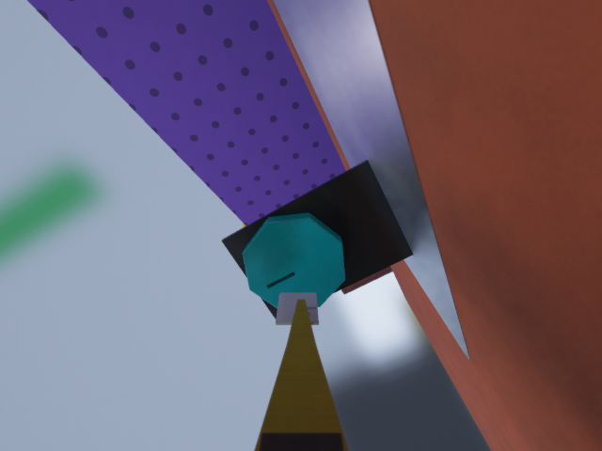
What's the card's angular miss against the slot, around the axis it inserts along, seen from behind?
29 degrees clockwise
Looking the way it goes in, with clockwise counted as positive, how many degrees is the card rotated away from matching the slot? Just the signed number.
+29
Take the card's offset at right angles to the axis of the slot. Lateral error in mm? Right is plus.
13.0 mm
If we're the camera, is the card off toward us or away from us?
toward us
